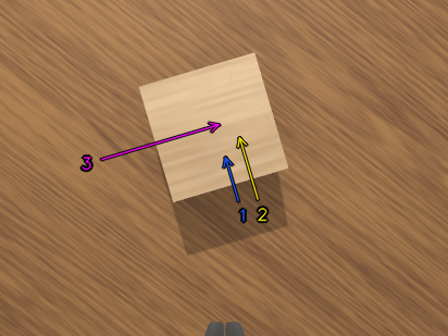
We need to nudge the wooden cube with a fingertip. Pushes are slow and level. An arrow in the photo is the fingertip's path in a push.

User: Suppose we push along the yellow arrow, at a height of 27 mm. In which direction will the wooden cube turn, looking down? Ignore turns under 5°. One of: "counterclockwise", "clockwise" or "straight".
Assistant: counterclockwise

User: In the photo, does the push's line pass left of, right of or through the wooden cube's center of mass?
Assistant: Right of it

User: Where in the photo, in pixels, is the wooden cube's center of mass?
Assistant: (215, 124)

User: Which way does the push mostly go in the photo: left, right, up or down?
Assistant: up
